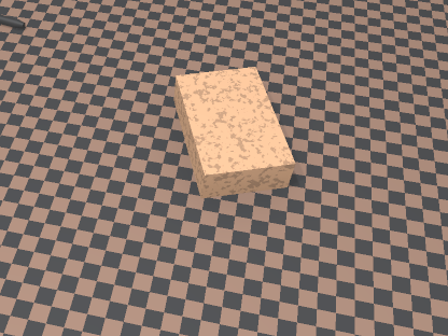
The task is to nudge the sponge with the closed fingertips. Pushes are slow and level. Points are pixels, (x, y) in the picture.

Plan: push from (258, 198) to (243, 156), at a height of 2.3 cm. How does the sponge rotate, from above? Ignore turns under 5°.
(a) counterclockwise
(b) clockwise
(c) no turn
c

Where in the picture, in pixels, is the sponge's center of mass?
(229, 129)

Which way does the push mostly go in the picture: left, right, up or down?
up
